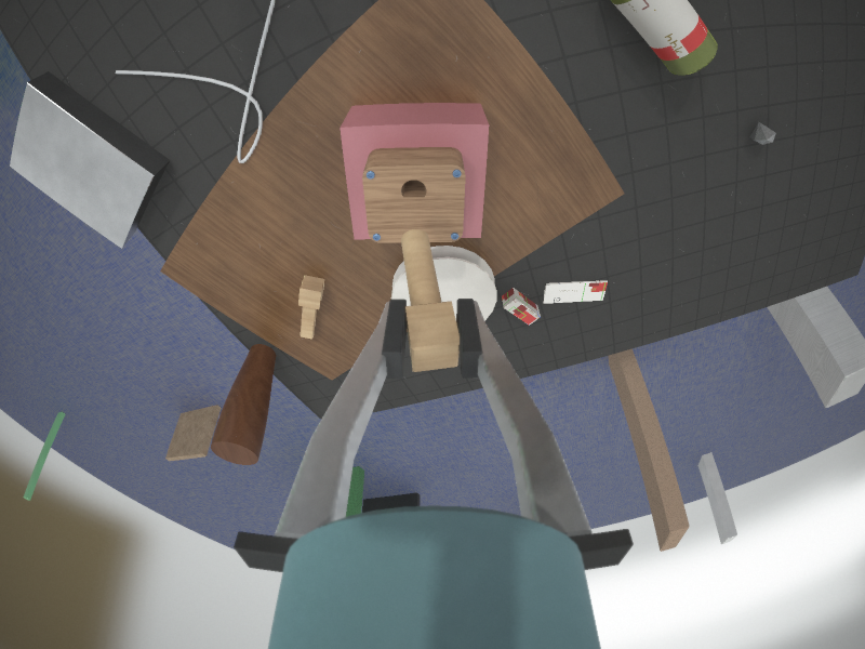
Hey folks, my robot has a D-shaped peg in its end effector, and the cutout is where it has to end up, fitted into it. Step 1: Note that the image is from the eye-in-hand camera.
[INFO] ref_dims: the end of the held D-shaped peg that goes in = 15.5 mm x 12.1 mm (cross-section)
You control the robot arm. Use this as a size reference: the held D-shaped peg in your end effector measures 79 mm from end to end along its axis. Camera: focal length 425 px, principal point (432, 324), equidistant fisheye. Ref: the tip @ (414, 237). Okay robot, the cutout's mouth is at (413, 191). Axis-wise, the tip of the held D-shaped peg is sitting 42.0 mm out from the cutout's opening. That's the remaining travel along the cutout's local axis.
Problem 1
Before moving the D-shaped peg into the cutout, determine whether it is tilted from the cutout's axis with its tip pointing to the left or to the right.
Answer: left

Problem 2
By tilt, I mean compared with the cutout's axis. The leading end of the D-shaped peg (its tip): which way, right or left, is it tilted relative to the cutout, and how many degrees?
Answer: Left, 9°

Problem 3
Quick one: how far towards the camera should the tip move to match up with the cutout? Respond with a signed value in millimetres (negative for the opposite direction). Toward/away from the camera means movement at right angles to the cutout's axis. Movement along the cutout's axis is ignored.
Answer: +8

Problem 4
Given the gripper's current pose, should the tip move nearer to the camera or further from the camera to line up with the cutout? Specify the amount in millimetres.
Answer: 8 mm nearer

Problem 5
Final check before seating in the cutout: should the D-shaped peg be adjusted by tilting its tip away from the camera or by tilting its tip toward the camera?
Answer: It should be adjusted by tilting its tip 9° away from the camera.

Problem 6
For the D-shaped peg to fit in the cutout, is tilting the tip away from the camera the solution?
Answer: Yes

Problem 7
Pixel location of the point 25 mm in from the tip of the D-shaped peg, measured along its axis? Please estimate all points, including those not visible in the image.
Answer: (420, 270)

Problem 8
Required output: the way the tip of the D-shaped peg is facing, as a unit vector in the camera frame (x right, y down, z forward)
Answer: [-0.15, -0.82, 0.55]

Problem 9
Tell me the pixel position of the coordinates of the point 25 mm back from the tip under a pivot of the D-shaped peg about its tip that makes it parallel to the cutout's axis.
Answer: (413, 265)

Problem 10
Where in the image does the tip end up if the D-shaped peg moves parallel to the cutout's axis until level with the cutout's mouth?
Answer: (416, 201)
